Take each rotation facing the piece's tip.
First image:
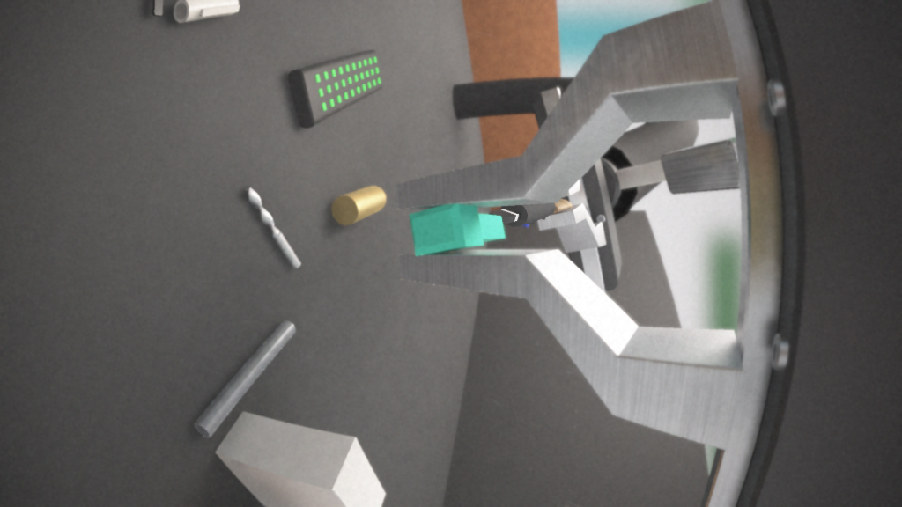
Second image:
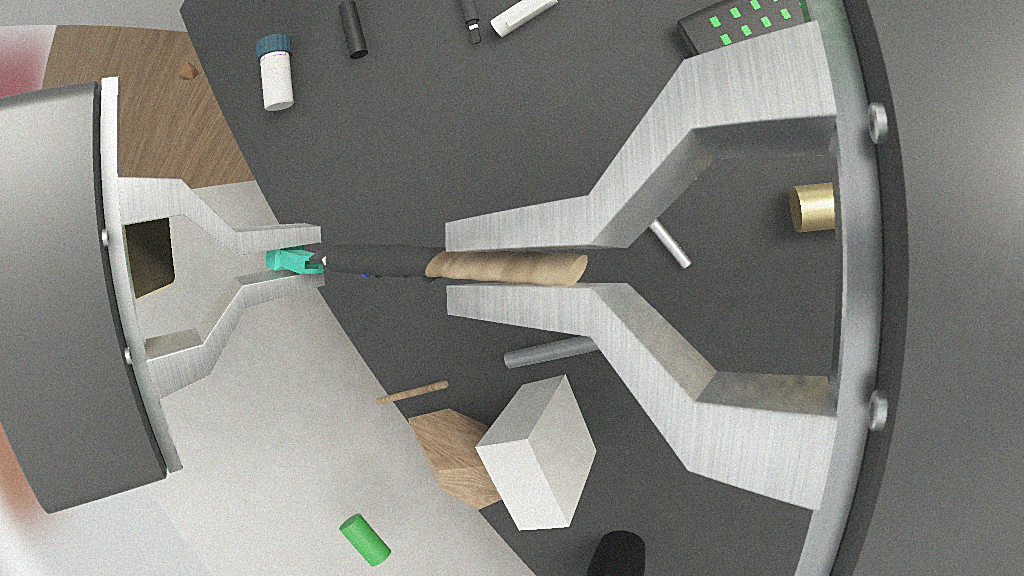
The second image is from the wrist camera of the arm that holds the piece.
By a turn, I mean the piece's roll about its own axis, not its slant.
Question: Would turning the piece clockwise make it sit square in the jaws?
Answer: no
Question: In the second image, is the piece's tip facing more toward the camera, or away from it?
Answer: away
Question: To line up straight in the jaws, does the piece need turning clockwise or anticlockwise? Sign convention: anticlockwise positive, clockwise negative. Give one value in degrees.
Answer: 30
